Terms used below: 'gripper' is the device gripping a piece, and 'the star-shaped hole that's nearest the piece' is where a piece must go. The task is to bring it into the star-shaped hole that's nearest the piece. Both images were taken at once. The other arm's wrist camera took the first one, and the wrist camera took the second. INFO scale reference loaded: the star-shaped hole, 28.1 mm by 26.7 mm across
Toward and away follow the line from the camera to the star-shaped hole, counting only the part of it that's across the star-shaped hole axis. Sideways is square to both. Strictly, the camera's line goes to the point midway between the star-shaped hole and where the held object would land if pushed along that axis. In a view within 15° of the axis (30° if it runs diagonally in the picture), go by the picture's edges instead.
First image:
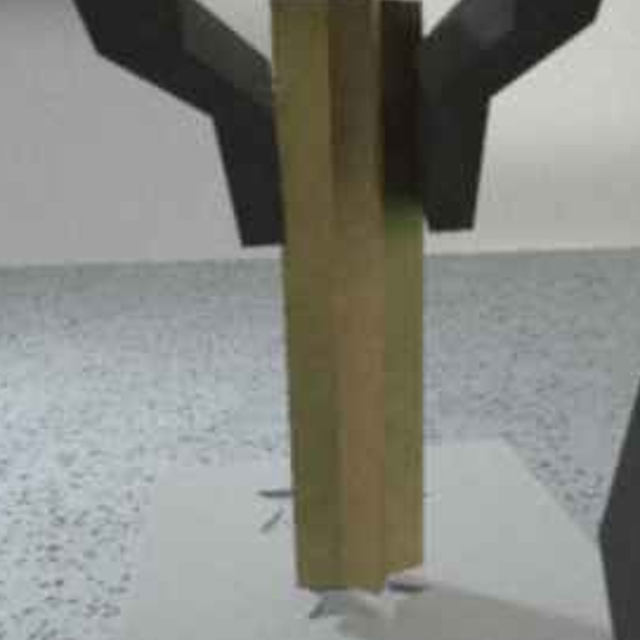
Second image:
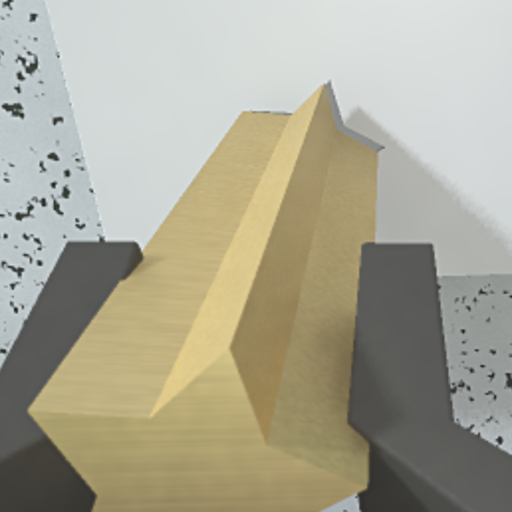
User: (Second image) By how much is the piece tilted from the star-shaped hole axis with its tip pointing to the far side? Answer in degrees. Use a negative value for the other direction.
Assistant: 1

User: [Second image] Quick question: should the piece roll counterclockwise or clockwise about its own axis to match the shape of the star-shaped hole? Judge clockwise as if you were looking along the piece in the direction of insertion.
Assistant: counterclockwise

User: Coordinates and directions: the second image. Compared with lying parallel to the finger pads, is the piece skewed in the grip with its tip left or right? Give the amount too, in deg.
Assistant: 3 degrees left

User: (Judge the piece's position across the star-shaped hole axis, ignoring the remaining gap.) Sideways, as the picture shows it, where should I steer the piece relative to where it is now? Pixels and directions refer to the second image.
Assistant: Further right

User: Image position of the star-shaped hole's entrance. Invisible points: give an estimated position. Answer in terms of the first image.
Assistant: [360, 594]

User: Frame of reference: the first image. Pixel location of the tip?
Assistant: [353, 568]

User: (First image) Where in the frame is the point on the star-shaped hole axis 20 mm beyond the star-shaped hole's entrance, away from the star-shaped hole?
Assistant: [354, 503]

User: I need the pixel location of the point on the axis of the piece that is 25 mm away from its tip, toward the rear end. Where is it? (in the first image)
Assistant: [350, 451]

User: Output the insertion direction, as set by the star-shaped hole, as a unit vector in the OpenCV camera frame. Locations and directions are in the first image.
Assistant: [0.05, 0.94, 0.34]

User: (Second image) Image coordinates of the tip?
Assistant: [305, 153]

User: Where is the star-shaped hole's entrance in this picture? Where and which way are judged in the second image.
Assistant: [314, 150]

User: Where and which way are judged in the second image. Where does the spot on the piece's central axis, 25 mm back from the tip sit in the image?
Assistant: [293, 192]

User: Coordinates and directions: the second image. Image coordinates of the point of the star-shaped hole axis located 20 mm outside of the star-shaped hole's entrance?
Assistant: [302, 179]

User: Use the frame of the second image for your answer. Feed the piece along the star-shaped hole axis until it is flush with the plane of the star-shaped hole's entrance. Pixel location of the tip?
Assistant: [309, 145]

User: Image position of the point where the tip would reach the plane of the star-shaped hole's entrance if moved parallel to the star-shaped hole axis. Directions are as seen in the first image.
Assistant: [355, 593]

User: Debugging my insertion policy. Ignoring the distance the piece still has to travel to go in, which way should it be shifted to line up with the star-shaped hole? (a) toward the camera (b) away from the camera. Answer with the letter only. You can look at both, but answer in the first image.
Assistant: a

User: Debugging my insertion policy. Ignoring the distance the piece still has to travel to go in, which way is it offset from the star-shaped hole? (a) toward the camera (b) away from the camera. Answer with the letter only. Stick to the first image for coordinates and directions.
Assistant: b
